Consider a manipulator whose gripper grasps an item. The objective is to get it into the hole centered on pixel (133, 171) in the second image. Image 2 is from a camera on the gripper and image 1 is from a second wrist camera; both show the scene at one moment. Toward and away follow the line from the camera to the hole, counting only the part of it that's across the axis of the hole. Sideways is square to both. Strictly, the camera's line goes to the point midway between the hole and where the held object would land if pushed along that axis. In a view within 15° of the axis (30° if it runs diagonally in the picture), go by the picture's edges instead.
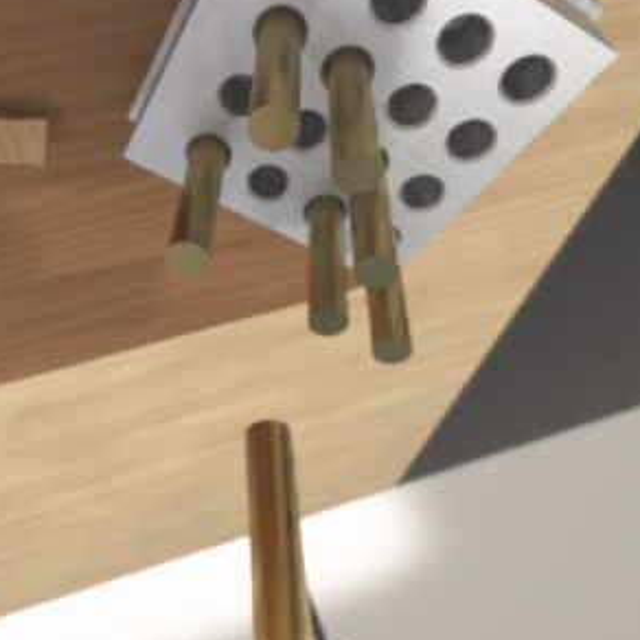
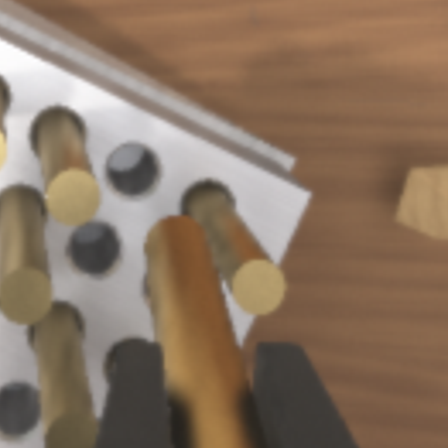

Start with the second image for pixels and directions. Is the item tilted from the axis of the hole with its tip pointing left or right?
right

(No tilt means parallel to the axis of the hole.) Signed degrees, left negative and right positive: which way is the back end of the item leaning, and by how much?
-5.9°

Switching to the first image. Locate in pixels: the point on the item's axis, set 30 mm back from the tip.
[279, 593]

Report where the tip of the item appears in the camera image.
[267, 433]

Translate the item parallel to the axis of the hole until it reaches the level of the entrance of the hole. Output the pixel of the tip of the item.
[279, 215]

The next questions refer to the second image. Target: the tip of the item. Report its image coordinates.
[177, 248]

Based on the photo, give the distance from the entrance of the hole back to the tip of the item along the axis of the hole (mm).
68.2 mm

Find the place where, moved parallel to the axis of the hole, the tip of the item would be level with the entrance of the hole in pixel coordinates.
[115, 123]

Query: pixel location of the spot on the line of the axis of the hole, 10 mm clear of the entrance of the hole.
[140, 187]

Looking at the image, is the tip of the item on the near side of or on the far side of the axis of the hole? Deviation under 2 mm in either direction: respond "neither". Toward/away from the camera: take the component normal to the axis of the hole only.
near side

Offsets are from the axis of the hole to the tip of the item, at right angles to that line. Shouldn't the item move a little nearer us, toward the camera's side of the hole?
No

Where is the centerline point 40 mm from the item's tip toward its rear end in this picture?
[209, 411]

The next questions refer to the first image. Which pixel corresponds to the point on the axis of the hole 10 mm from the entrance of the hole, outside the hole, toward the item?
[266, 208]

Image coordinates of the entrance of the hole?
[268, 184]

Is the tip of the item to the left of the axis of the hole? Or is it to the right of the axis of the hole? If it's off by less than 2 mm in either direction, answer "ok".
right

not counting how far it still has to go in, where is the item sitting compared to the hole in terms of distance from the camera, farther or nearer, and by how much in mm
farther, 9.7 mm

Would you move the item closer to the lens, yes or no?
Yes
